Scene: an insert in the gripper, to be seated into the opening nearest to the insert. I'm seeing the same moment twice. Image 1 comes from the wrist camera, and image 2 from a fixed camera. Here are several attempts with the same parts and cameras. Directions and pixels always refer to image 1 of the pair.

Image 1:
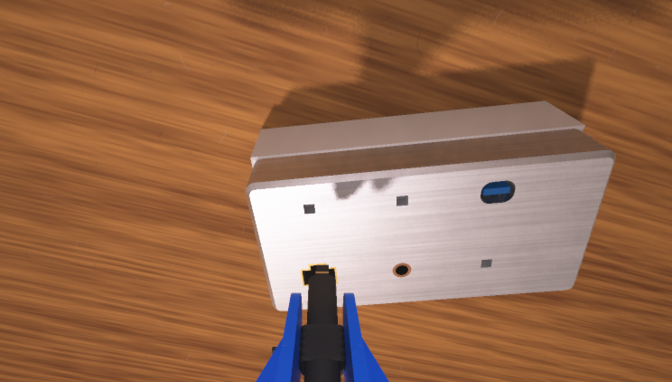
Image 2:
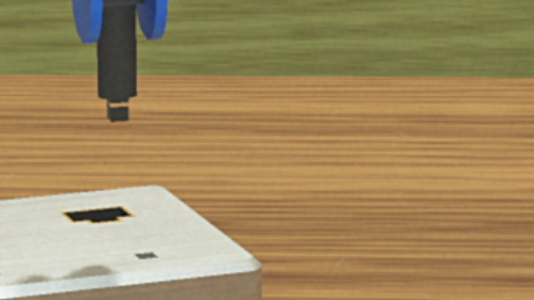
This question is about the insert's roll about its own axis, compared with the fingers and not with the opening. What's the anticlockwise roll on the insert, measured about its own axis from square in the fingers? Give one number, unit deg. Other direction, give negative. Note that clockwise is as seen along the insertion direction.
0
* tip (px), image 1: [322, 269]
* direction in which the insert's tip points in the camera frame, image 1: [0.00, -0.53, 0.85]

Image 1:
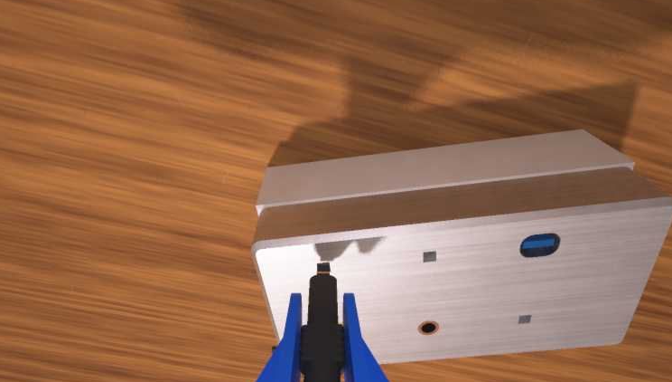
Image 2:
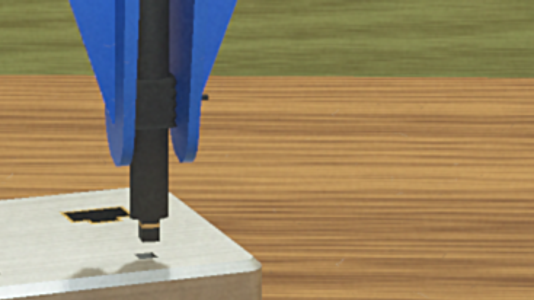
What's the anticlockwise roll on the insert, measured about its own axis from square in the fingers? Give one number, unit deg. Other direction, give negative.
0
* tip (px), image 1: [323, 269]
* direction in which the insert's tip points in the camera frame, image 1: [0.01, -0.53, 0.85]

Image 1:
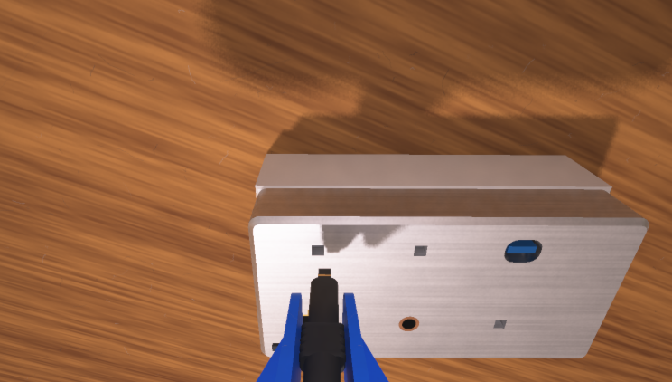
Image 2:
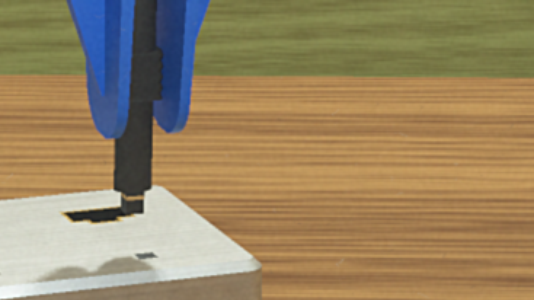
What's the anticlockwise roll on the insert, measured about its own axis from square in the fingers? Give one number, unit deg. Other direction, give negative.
0
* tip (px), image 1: [324, 273]
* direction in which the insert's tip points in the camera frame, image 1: [0.02, -0.46, 0.89]

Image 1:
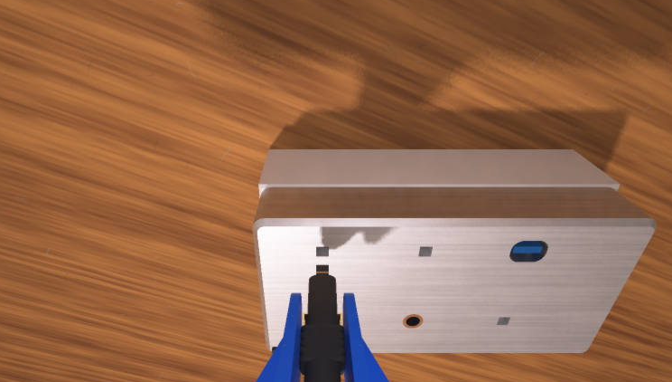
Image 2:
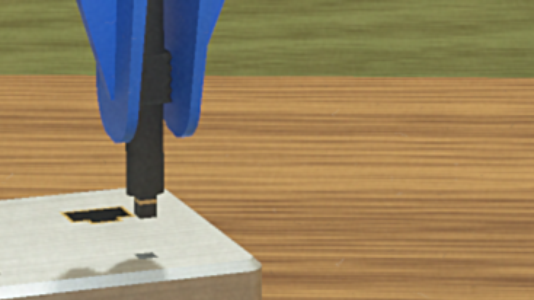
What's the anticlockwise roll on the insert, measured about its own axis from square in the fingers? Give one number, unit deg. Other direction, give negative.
0
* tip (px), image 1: [322, 269]
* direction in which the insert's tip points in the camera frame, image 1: [0.00, -0.53, 0.85]
